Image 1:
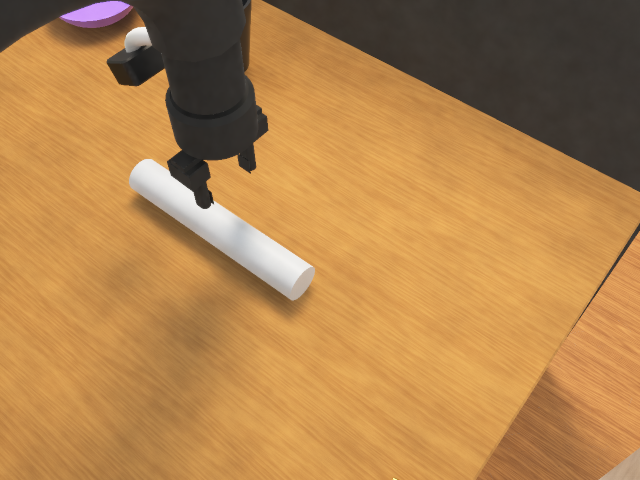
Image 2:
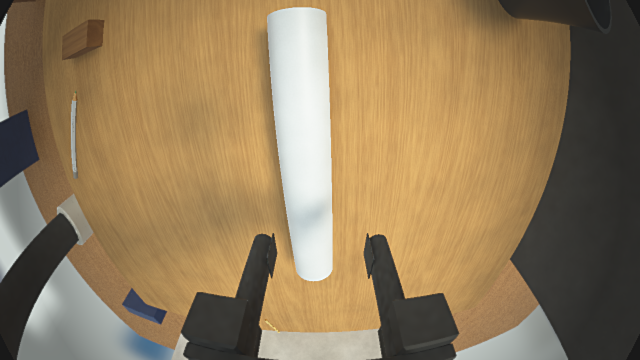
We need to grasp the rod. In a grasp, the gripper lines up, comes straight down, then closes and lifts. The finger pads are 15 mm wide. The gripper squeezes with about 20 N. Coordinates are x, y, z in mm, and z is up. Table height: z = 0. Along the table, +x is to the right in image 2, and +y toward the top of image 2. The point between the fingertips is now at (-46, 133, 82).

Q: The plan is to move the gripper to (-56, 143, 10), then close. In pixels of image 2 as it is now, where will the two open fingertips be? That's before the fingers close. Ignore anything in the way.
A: (278, 167) and (337, 167)

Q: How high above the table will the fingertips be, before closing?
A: 10 mm

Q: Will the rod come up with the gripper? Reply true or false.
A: true

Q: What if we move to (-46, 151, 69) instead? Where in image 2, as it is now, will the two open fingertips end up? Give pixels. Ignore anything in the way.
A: (276, 199) and (364, 199)

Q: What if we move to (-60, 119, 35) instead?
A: (271, 211) and (334, 212)

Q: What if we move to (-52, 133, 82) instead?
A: (266, 242) and (354, 244)

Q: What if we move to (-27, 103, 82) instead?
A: (314, 278) and (389, 275)

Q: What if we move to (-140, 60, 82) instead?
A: (182, 293) and (229, 303)

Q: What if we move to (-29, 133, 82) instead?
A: (310, 244) and (397, 242)

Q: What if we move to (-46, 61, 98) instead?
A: (287, 327) and (353, 328)

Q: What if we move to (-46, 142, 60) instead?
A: (280, 203) and (360, 204)
